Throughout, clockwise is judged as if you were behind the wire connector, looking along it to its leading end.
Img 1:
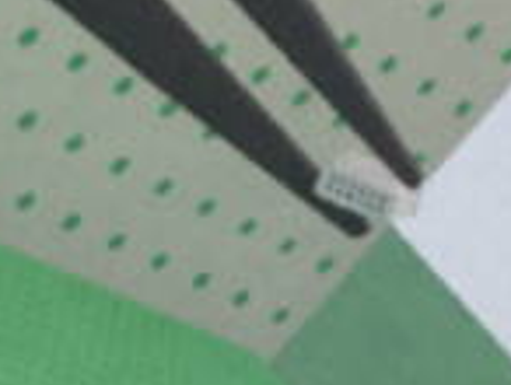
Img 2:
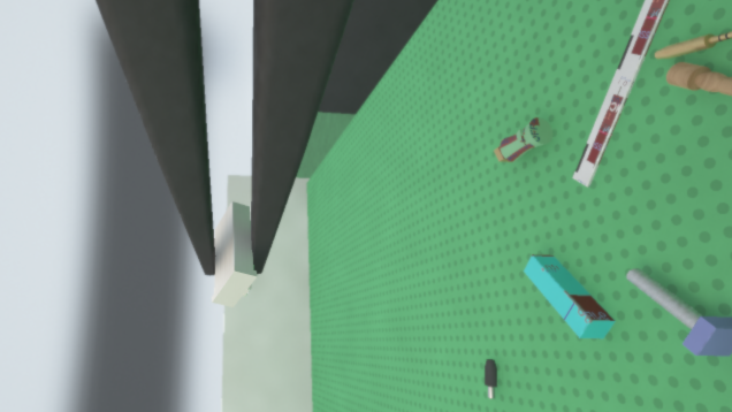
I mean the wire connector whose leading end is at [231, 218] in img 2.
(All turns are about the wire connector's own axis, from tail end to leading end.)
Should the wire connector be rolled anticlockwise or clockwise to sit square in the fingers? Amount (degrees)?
anticlockwise, 25°
